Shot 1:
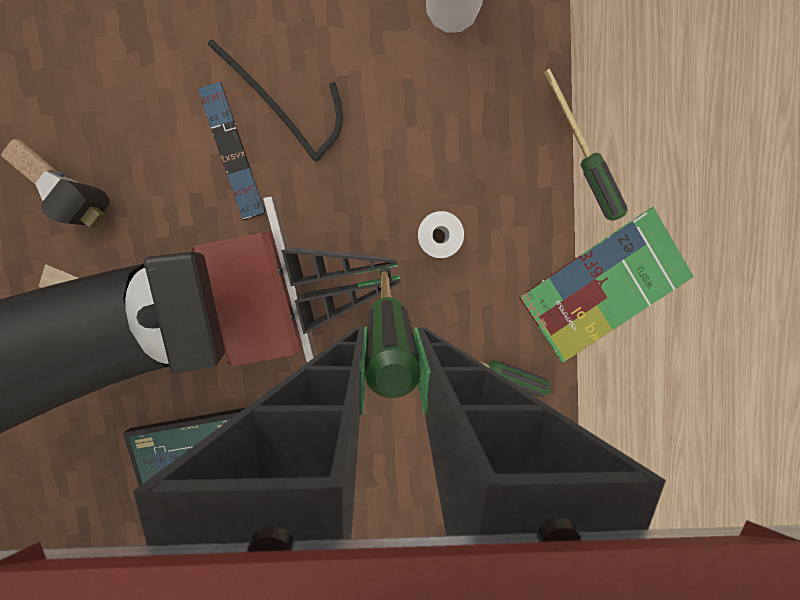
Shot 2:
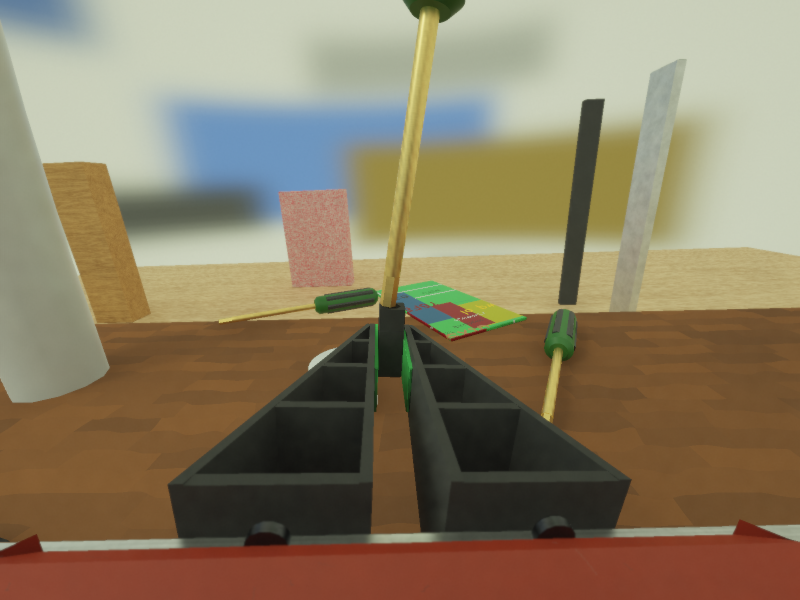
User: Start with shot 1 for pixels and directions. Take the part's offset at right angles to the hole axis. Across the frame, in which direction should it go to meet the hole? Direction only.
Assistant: right

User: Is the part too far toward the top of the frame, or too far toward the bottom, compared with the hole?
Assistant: Too far toward the top

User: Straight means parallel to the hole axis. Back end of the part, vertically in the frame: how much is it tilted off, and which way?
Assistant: 5°, down

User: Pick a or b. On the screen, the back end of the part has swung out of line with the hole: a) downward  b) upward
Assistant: a

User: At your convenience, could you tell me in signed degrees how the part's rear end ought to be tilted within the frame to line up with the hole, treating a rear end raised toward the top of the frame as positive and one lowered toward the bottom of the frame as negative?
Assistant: +5°
